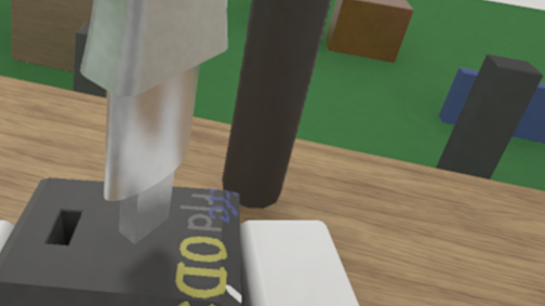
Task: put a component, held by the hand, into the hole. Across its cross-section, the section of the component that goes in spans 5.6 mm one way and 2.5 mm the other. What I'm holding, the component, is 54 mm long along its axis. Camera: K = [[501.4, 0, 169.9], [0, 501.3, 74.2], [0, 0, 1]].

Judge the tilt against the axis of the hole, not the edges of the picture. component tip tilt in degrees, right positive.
-4
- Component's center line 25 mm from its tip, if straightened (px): (137, 17)
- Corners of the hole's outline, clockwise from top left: (61, 209), (82, 211), (68, 244), (45, 242)
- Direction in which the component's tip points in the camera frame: [-0.09, 0.86, 0.51]
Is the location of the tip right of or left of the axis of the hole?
Right
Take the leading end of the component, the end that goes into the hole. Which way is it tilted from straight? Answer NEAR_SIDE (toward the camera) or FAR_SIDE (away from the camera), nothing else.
FAR_SIDE
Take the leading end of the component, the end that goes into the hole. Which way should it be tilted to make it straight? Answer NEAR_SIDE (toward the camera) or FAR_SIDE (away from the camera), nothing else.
NEAR_SIDE
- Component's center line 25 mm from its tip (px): (161, 27)
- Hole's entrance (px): (64, 226)
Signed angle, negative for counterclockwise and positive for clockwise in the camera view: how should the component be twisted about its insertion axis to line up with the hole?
-35°
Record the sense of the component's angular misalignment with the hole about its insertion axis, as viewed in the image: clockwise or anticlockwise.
clockwise
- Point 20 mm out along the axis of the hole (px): (47, 79)
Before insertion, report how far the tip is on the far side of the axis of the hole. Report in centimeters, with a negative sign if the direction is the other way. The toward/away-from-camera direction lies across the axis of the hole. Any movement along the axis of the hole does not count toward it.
-0.49
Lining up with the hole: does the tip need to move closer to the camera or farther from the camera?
Farther
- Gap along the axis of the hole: 0.30 cm
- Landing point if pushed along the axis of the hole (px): (144, 245)
